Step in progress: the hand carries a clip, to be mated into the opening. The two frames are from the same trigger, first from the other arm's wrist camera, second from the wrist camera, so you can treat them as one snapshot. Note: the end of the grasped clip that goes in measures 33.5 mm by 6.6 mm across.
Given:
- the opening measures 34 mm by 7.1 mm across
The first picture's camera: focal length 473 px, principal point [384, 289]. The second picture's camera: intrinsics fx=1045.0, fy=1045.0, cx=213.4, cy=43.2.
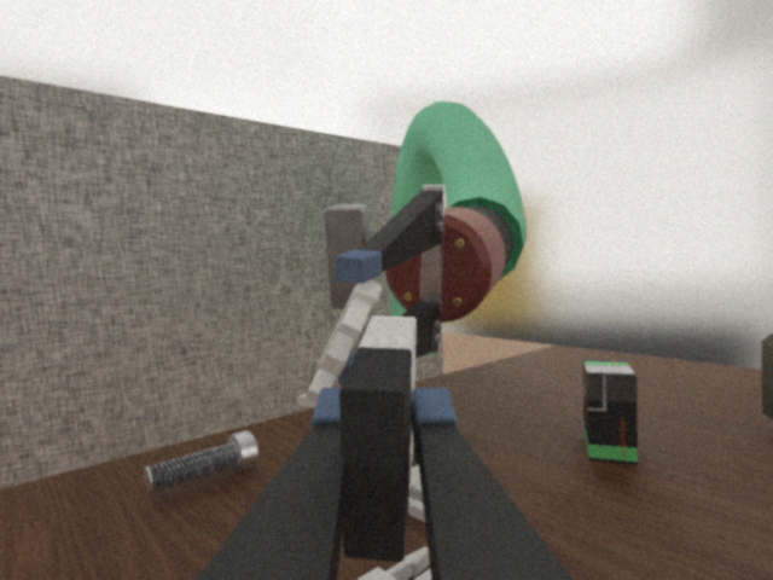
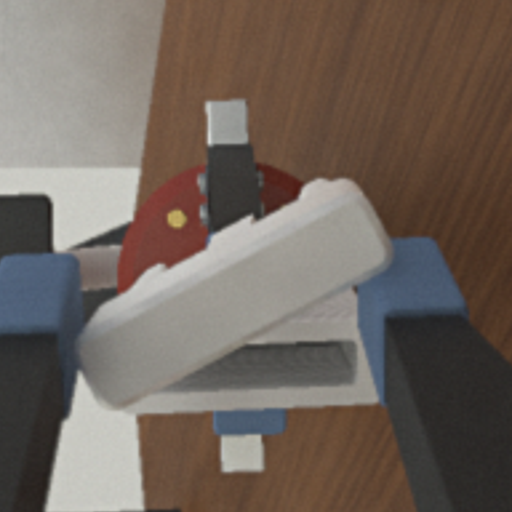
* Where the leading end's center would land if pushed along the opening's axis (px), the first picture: [326, 376]

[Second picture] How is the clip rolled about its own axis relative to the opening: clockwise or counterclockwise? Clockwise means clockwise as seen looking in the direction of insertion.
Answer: Counterclockwise
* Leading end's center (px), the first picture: [332, 365]
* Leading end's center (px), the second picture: [242, 244]
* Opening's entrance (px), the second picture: [249, 367]
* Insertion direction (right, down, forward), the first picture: [-0.11, 0.25, -0.96]

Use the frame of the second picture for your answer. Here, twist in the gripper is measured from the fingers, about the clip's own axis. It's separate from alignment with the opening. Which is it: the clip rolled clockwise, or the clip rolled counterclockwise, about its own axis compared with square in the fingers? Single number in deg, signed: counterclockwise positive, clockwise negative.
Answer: 26
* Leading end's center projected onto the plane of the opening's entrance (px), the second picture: [241, 235]
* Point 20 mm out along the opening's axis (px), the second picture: [254, 408]

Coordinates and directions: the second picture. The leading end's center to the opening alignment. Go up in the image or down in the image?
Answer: Down

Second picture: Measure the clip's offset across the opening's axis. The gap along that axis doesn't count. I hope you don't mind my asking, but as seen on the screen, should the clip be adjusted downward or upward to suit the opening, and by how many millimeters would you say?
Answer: Downward, 20.3 mm

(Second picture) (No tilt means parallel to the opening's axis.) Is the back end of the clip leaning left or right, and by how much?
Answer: Left, 4°

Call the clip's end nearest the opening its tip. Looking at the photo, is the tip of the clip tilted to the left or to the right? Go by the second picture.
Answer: To the right.
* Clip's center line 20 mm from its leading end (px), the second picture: [238, 269]
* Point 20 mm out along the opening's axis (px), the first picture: [398, 354]
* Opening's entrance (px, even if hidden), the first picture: [393, 380]
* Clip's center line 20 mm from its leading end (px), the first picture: [343, 339]
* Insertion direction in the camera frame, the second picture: [0.00, 0.03, 1.00]
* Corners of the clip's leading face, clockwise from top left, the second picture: [143, 272], [321, 176], [343, 216], [164, 311]
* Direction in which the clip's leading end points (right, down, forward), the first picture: [-0.11, 0.31, -0.95]

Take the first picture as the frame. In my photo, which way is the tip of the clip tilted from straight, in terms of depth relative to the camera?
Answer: Away from the camera

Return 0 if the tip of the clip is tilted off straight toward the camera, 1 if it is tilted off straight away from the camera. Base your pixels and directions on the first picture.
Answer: 1
